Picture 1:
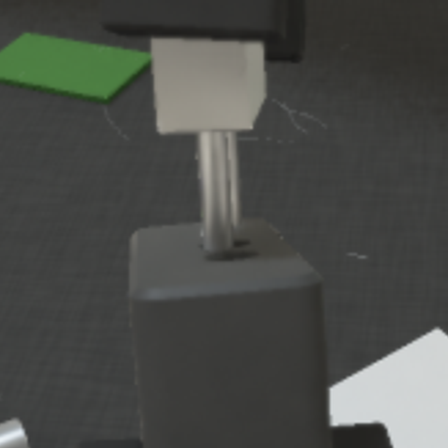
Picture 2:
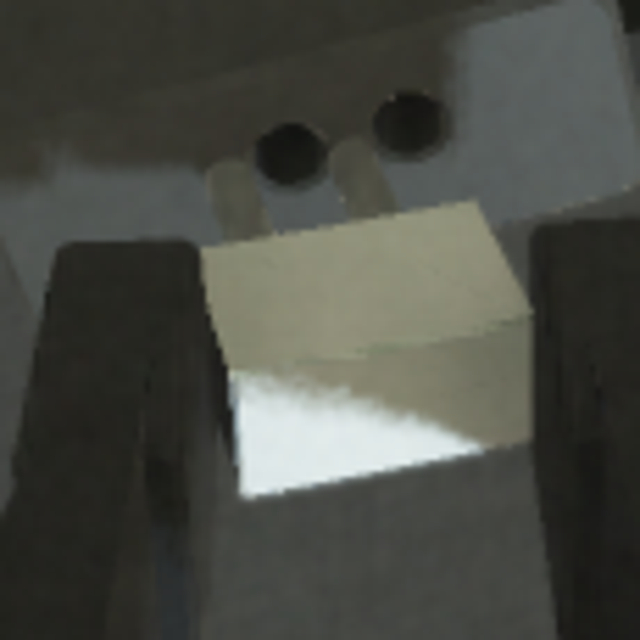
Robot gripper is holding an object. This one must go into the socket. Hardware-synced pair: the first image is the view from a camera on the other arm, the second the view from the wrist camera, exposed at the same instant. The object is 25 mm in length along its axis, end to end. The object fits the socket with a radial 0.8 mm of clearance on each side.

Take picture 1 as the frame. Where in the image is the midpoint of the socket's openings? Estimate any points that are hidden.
(228, 249)

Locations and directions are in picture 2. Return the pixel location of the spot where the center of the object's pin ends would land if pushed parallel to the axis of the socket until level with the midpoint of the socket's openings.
(288, 159)

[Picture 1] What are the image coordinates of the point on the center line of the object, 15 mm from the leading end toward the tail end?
(214, 95)

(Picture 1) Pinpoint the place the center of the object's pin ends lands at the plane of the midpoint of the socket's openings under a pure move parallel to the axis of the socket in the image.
(224, 244)

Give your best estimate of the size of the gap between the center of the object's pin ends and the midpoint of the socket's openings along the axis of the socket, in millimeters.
1.1 mm

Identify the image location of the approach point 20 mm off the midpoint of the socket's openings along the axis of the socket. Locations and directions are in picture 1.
(212, 54)

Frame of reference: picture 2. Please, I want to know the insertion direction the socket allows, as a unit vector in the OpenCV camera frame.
[-0.06, -0.44, 0.89]

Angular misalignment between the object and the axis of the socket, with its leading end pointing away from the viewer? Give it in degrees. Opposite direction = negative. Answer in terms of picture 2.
1.6

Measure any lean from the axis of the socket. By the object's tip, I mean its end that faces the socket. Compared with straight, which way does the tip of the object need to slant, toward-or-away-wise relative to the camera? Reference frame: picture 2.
Toward the camera

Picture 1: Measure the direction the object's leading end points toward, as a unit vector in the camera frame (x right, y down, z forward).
[0.07, 0.96, 0.28]

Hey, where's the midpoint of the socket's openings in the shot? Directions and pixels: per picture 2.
(349, 143)

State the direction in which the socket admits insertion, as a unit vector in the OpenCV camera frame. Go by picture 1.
[0.08, 0.99, 0.11]

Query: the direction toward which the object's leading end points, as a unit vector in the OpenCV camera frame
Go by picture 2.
[-0.22, -0.39, 0.89]

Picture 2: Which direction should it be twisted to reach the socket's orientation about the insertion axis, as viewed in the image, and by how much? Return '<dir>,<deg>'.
counterclockwise,12.2

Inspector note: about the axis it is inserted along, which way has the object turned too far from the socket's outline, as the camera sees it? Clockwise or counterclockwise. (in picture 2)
clockwise

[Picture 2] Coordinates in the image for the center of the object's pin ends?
(289, 169)

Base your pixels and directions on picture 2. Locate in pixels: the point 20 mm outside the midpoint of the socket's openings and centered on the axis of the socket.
(376, 344)

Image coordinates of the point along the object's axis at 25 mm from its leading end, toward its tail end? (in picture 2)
(387, 410)

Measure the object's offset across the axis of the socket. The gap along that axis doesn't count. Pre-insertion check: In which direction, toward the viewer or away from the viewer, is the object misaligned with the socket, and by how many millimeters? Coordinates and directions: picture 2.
Away from the viewer, 0.7 mm

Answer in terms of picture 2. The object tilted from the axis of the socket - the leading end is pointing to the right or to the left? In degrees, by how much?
Left, 9.4°

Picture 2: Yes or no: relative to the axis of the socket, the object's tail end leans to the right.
Yes

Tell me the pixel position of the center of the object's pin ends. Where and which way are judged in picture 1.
(223, 234)
